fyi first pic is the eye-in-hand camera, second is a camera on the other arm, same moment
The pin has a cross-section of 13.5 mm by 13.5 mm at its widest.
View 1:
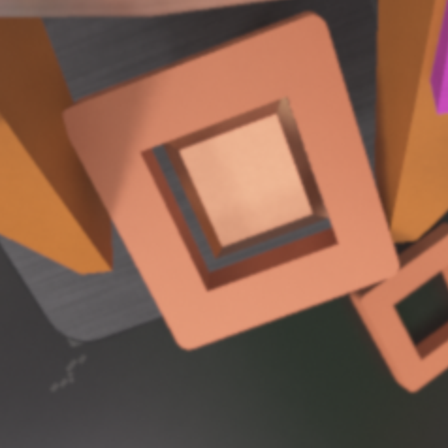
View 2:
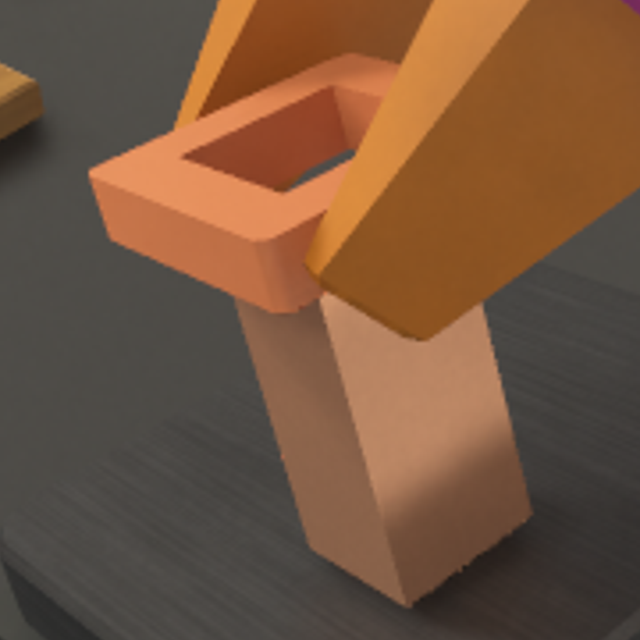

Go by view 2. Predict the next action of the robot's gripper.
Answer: It's lined up and straight, so guide it straight on.
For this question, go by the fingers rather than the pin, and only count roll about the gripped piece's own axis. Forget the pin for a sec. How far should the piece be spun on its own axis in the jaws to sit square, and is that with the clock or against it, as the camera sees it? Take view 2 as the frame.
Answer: 14 degrees with the clock
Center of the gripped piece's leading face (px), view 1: (244, 185)
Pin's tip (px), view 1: (248, 183)
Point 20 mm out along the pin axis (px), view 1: (248, 244)
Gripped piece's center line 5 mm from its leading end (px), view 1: (244, 198)
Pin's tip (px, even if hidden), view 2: (332, 206)
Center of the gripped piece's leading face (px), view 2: (328, 203)
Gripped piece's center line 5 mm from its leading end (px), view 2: (312, 145)
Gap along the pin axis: 0.2 mm
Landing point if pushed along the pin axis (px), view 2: (328, 205)
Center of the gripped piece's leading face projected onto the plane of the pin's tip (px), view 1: (244, 184)
